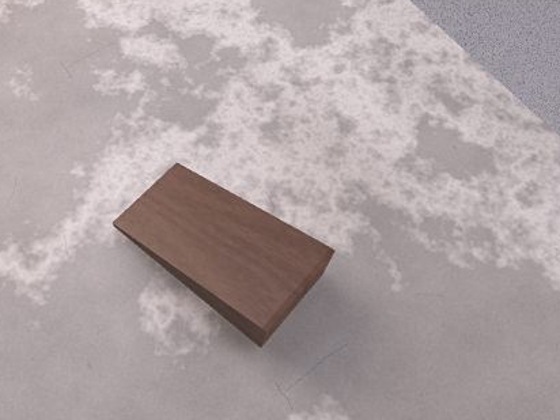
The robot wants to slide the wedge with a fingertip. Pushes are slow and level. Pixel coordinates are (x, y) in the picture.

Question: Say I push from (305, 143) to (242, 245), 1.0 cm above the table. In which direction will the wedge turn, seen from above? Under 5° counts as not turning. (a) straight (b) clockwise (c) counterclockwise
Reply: a
